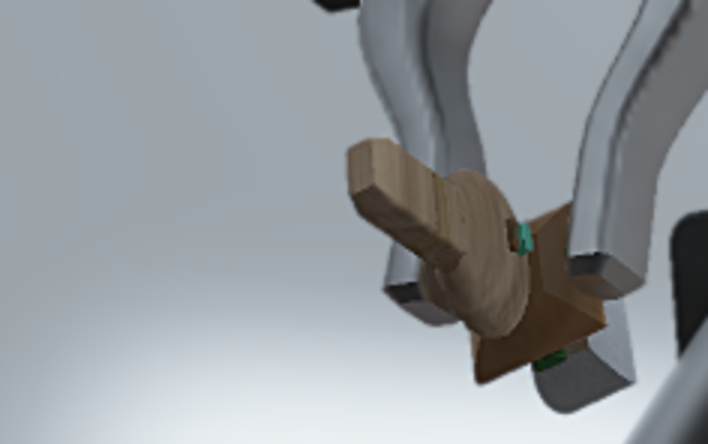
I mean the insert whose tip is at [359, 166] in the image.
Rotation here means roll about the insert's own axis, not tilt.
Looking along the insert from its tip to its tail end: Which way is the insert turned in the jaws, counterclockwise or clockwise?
counterclockwise

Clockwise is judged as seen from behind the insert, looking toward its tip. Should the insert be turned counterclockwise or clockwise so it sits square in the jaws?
counterclockwise

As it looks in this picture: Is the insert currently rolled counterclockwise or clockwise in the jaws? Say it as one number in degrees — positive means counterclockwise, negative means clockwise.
+17
